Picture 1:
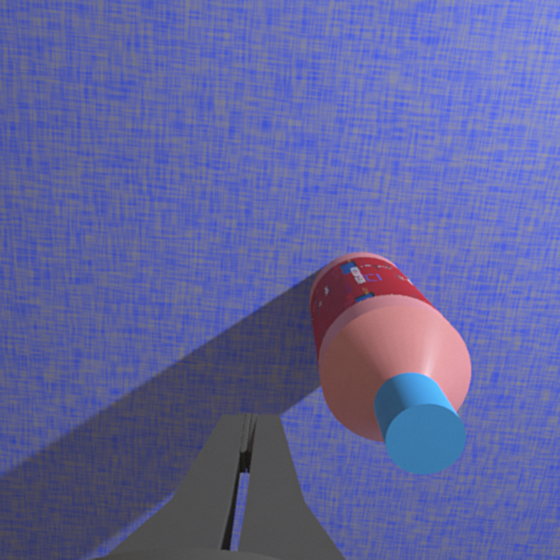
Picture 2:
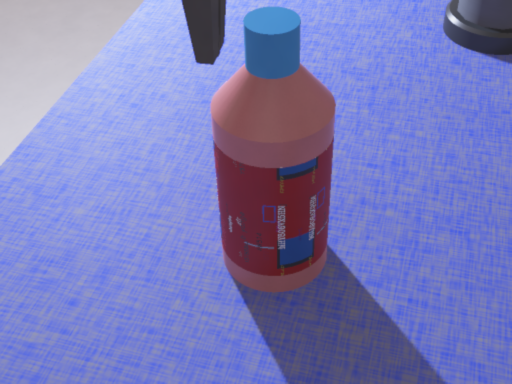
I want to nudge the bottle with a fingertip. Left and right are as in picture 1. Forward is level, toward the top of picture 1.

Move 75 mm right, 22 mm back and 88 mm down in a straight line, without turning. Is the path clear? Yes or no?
No
